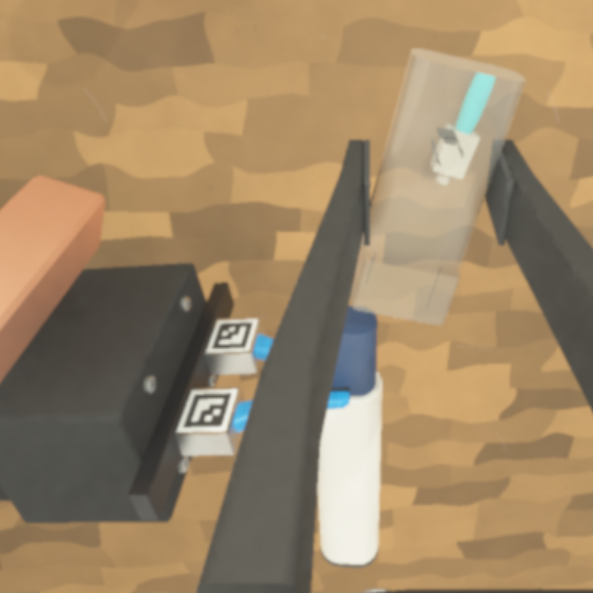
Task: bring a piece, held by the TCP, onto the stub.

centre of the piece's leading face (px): (395, 297)
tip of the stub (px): (345, 319)
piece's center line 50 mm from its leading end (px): (443, 145)
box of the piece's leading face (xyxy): [351, 270, 444, 327]
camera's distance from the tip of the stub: 19.3 cm
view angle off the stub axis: 46°
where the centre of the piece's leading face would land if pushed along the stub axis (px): (395, 317)
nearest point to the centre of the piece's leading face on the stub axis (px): (345, 299)
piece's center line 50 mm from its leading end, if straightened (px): (401, 150)

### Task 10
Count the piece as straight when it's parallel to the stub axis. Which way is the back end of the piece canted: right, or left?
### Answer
It's canted right.

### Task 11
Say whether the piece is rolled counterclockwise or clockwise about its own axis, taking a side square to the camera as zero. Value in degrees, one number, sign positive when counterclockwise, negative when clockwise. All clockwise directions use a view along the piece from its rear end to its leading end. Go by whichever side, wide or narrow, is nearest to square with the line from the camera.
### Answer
14

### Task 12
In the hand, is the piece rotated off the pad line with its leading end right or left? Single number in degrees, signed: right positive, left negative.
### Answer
-13

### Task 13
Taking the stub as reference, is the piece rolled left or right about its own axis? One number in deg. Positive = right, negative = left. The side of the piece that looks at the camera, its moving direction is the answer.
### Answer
4

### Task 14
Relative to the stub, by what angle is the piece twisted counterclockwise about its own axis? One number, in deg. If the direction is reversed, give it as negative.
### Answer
4

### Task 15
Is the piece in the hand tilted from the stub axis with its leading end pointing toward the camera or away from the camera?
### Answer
toward
